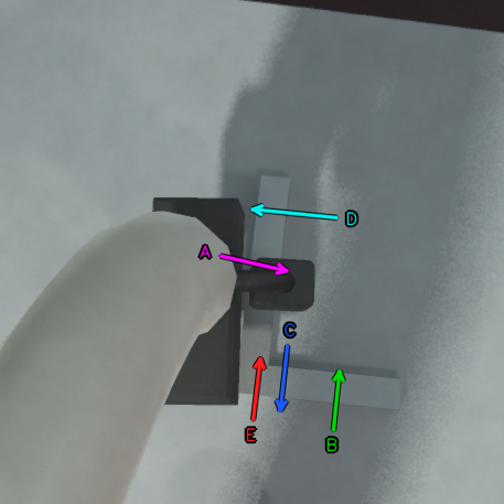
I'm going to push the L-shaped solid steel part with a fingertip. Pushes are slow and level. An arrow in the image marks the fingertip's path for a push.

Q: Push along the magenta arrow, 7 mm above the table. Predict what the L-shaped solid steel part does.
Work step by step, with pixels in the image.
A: The push goes from (221, 255) to (286, 270).
In the image, it goes mostly right.
The center of mass is at (289, 322).
The push's line passes above the center of mass.
Pushing right, above the center of mass, turns it clockwise.
Answer: It slides, and turns clockwise by about 20° (seen from above).
